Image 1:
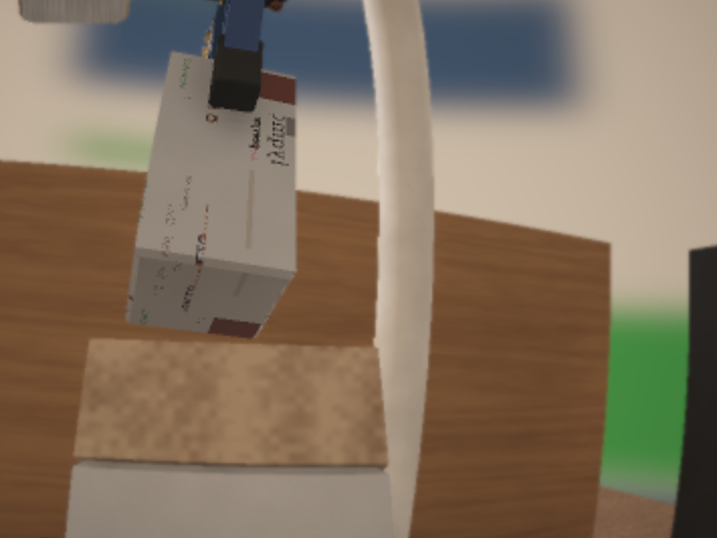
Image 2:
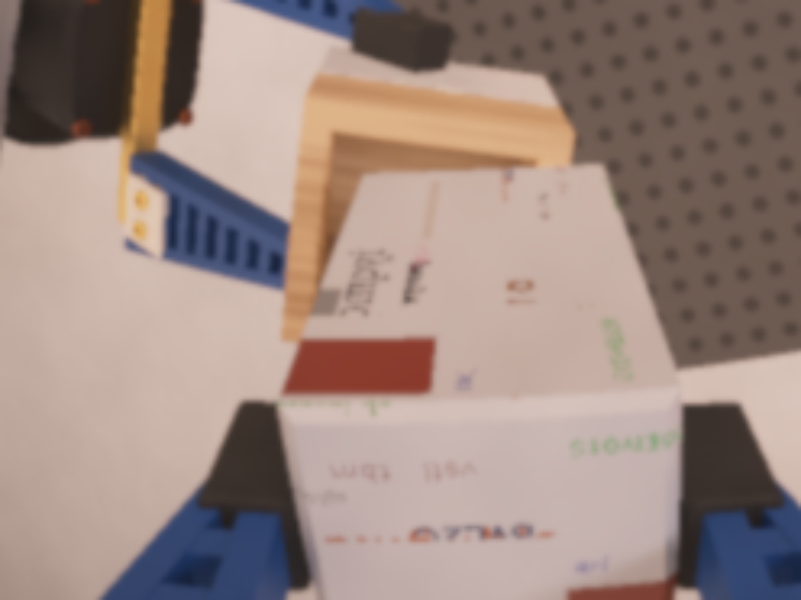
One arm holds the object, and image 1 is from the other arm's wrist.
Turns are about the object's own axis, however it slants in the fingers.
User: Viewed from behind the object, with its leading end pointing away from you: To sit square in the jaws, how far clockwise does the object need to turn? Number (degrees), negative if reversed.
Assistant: 3
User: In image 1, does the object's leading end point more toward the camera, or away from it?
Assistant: toward
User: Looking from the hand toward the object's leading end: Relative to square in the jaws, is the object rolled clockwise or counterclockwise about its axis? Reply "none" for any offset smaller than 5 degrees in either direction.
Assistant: none
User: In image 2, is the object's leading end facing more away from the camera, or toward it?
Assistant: away
